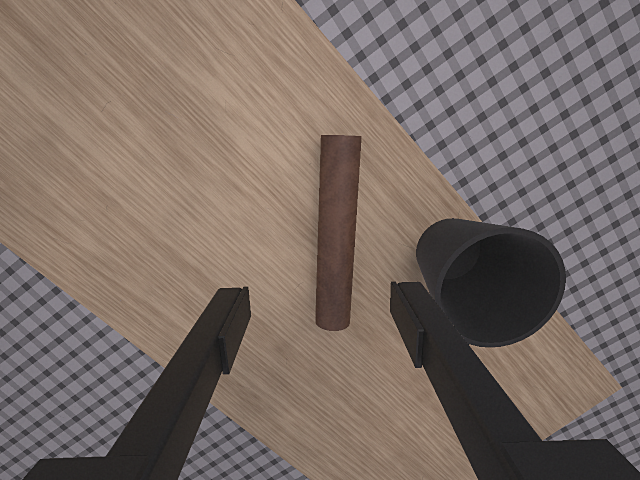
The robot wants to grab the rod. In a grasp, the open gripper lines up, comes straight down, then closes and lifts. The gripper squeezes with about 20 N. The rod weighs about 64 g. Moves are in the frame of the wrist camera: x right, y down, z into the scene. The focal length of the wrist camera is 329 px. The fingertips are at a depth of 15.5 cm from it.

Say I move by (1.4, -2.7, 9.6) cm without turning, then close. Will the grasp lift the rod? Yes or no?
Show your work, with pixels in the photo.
Open fingertips: (295, 241) and (382, 239)
Their height above the table: 2.6 cm
Way in: clear.
The fingers overlap it by 0.4 cm from their tips.
They meet a corner or a slope.
That's too steep for friction to hold.
Answer: No

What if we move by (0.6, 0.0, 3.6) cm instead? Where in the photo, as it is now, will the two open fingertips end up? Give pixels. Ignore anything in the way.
(273, 290) and (386, 286)

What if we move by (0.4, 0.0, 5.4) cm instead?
(274, 285) and (378, 281)

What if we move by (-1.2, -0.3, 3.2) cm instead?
(240, 284) and (356, 281)

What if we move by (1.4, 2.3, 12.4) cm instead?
(298, 301) and (375, 298)

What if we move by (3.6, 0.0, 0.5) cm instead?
(326, 299) and (462, 294)

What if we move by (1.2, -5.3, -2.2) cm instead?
(267, 181) and (431, 175)
